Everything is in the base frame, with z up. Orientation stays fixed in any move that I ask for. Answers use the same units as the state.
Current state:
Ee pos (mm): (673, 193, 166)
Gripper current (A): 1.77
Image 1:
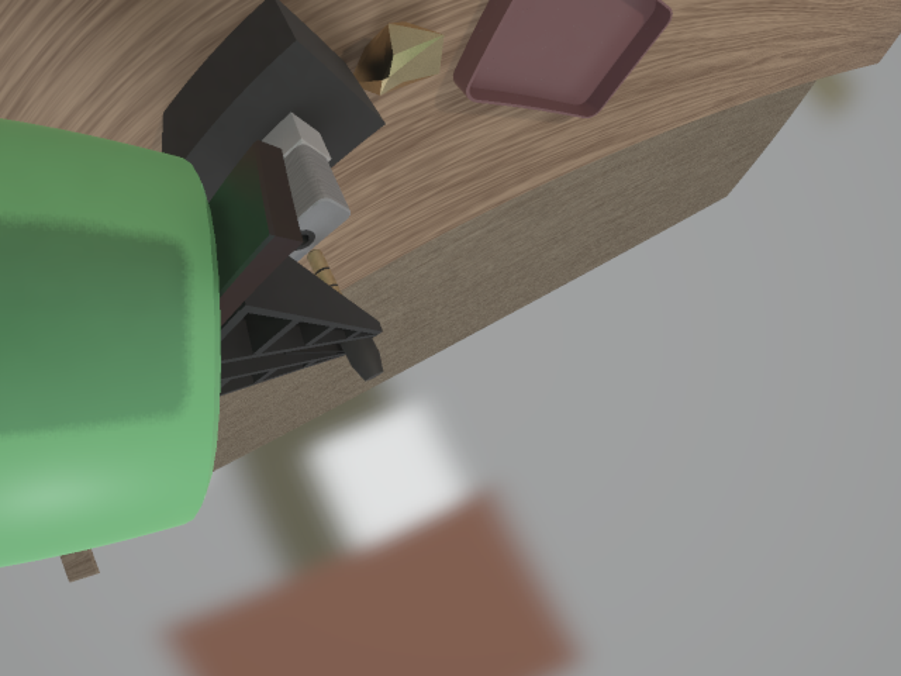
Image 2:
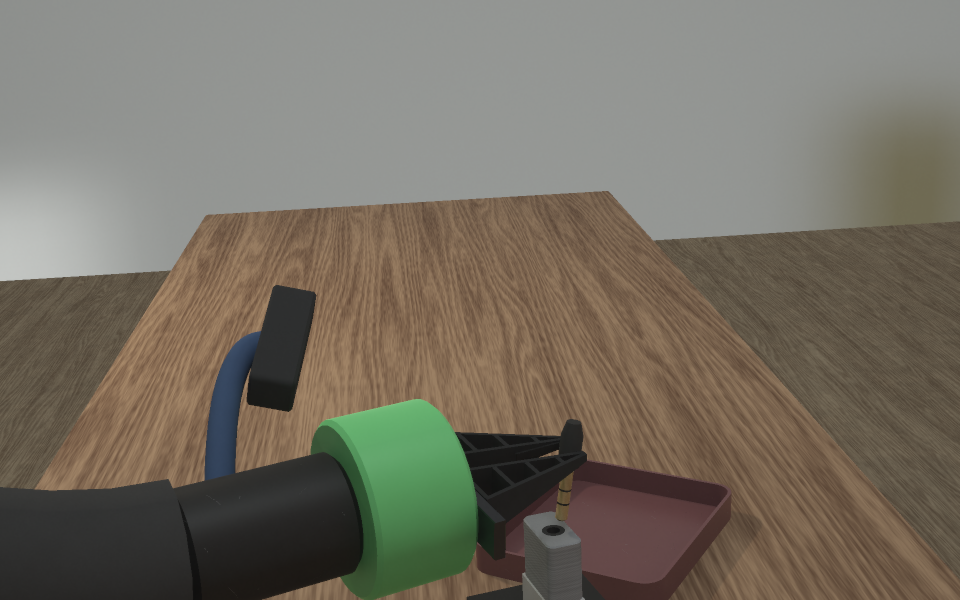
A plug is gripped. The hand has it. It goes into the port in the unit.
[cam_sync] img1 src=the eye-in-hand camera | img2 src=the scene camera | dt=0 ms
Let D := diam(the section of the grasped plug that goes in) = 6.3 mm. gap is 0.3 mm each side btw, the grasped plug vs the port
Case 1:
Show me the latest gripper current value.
1.77 A
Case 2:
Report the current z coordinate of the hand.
166 mm
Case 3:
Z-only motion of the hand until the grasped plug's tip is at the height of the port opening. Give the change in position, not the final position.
(0, 0, -5)
